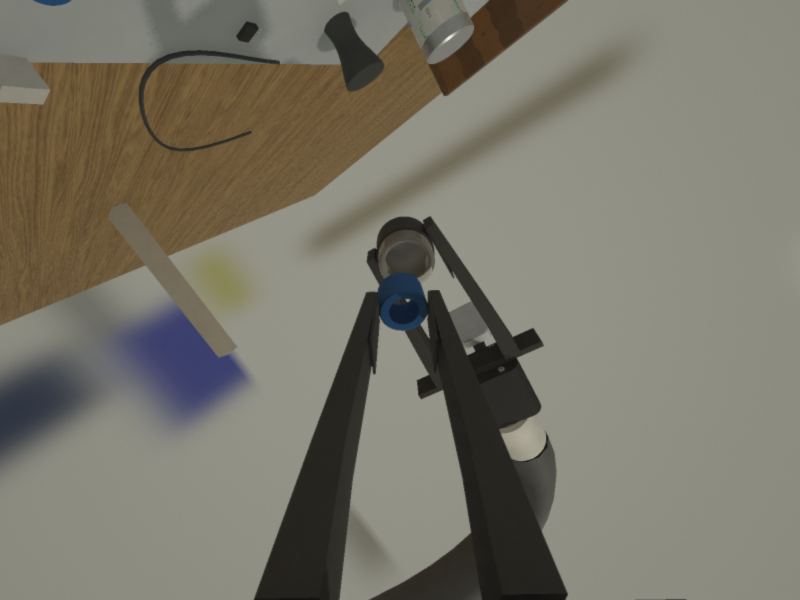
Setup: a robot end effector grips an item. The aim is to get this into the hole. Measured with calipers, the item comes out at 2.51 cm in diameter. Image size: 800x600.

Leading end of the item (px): (400, 292)
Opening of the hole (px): (406, 263)
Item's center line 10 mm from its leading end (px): (402, 302)
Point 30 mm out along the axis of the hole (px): (410, 288)
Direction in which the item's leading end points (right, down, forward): [-0.11, -0.54, 0.84]
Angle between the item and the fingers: 6.4°
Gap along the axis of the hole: 24.2 mm
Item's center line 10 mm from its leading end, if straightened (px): (400, 302)
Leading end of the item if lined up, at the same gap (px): (409, 283)
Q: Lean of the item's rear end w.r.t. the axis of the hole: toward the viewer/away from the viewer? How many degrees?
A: 1.4° away
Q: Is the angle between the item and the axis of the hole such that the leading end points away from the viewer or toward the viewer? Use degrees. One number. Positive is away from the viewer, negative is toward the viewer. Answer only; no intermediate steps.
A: -1.4
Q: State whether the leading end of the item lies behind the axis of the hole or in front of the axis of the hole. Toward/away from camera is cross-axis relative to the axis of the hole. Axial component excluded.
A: Behind
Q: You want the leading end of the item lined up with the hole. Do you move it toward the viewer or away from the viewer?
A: Toward
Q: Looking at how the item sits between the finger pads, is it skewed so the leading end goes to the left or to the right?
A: Left
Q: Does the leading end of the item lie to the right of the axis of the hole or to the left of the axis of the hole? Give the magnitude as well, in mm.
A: 5.9 mm left
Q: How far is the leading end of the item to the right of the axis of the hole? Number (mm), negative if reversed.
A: -5.9
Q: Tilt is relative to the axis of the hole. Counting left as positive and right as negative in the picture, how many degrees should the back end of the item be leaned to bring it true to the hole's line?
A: 3.6°
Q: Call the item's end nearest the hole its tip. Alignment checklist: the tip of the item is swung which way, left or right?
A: left
